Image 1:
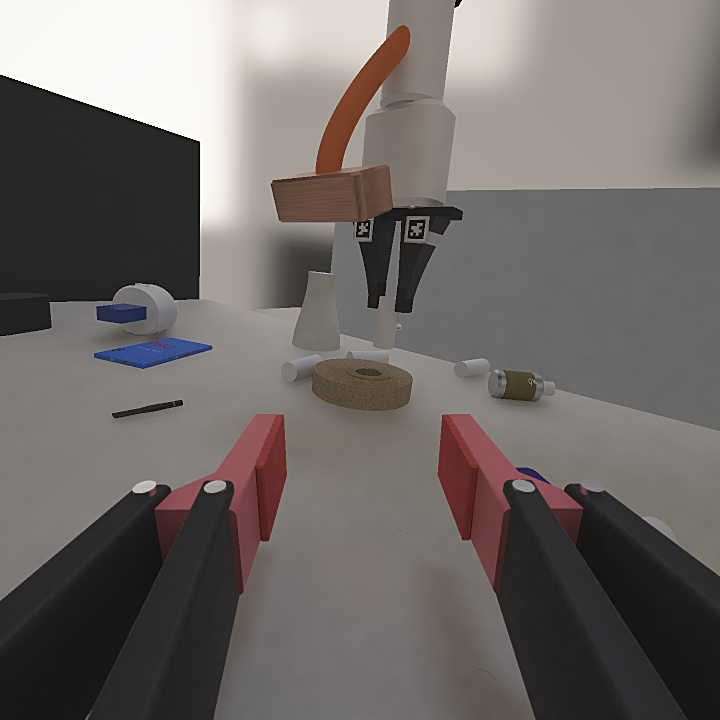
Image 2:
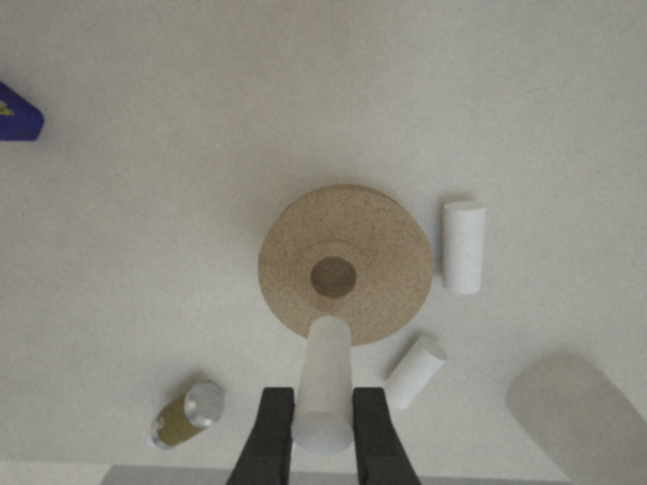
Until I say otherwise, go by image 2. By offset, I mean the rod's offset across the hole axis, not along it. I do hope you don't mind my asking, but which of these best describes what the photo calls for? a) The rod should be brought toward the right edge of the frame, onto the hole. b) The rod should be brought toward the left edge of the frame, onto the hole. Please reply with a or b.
a

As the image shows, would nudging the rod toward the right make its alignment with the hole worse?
No

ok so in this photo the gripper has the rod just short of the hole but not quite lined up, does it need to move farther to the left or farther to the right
farther to the right

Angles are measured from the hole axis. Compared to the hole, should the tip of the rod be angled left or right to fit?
Left.

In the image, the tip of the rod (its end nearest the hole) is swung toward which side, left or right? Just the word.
right

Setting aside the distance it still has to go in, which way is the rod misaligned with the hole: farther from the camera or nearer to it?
Farther
